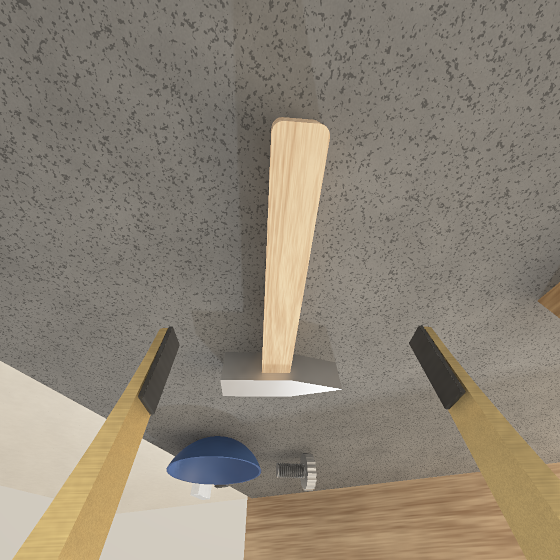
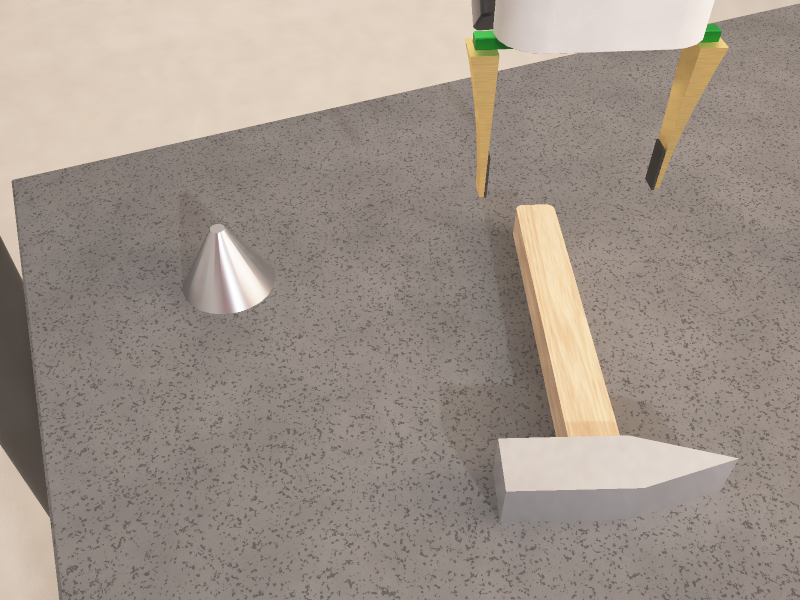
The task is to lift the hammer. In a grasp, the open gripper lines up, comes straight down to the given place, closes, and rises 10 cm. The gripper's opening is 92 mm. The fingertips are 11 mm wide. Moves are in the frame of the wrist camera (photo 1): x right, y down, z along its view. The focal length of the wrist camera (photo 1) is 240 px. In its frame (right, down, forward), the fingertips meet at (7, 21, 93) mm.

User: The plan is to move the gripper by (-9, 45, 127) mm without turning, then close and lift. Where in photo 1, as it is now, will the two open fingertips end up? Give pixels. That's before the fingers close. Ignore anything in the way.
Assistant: (226, 352) and (326, 351)

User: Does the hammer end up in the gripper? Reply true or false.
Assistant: true
